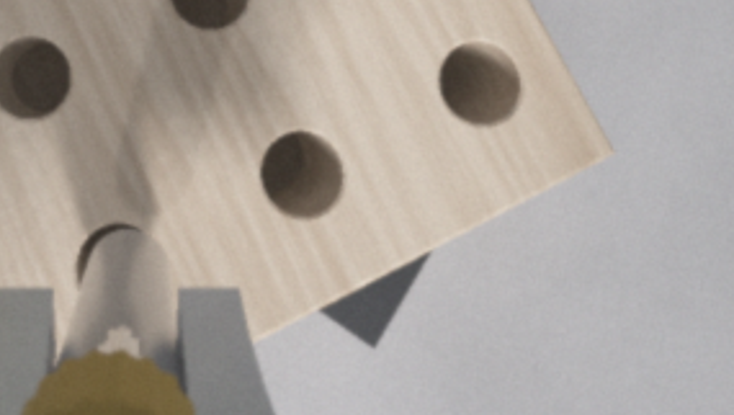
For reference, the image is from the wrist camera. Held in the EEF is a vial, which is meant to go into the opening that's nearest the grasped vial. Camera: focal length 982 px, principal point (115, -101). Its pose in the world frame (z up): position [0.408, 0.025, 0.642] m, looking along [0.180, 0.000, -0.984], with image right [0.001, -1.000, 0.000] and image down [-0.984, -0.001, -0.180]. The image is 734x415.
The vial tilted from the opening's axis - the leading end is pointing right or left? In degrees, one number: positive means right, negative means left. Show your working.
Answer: Leading end at (128, 271)
50 mm back along its center line: (117, 378)
If it were straight, that would be at (135, 366)
The difference has a component of 18.1 px left
At about 9.91 px/mm, that's 18.1 / 9.91 = 1.8 mm
Its tail end leans asin(1.8 / 50) = 2° that way, so its leading end points right
Answer: 2

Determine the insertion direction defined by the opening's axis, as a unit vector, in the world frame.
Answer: [0.00, 0.00, -1.00]

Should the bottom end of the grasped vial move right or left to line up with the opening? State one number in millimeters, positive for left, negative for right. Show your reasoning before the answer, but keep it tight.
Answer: Leading end at (128, 271), opening at (118, 267)
Gap along the axis ≈ 8.1 mm
Pushed straight in, it lands at (128, 261)
Its miss has a component of 9.9 px right
Scale that way ≈ 6.28 px/mm
Offset = 9.9 / 6.28 = 1.6 mm
Answer: 1.6

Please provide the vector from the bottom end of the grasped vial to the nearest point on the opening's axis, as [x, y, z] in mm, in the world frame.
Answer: [-1.0, 1.6, 0.0]

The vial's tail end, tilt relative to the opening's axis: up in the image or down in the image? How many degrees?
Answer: down, 1 degree

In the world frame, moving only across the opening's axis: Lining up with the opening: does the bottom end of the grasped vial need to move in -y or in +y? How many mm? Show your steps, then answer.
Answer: Move right ≈ -1.6 mm, along [0.00, -1.00, 0.00]
Move down in the image ≈ 1.0 mm, along [-1.00, 0.00, 0.00]
y: -1.6 × -1.0 + 1.0 × 0.0 = 1.6 mm
Answer: +y, 1.6 mm

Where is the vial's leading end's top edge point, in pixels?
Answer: (128, 232)

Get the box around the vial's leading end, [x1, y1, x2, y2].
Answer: [91, 232, 166, 310]

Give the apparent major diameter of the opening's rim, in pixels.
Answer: 89 px

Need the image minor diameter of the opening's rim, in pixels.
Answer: 84 px

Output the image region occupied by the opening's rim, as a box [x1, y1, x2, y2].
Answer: [76, 223, 160, 312]

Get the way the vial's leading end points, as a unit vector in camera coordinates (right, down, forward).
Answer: [0.04, 0.16, 0.99]
